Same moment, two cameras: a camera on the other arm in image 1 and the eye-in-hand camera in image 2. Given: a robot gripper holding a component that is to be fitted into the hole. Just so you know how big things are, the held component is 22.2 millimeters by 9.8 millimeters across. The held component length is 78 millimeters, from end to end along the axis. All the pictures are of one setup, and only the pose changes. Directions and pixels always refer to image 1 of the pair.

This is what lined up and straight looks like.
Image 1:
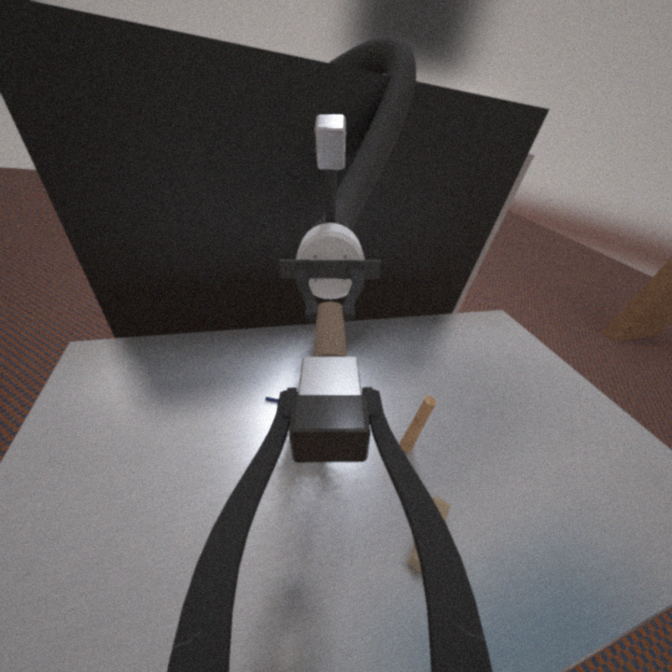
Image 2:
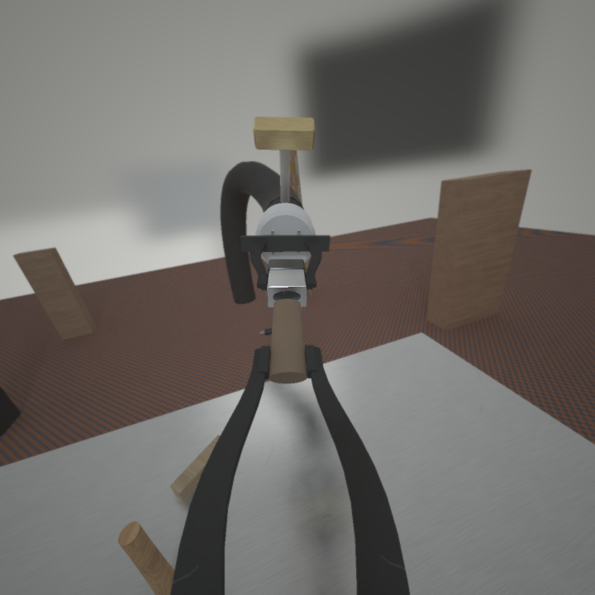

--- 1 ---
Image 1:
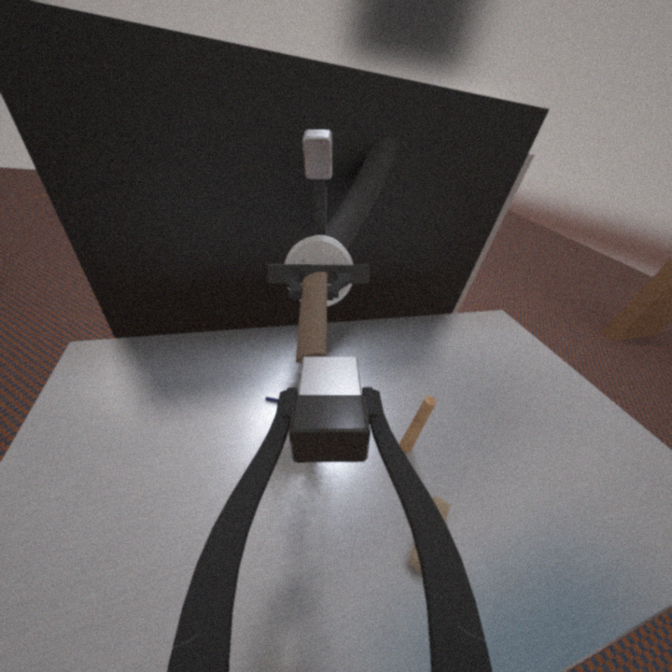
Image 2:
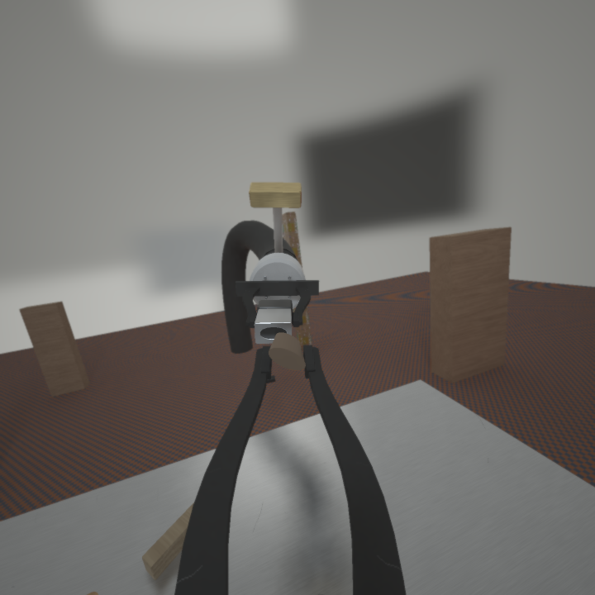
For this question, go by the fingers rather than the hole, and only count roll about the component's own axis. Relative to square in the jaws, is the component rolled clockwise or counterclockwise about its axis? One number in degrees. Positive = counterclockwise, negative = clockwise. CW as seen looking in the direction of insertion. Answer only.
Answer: -25
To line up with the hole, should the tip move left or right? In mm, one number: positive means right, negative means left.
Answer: 12.8
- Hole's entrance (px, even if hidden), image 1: (330, 370)
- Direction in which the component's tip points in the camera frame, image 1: [0.01, 0.80, -0.59]
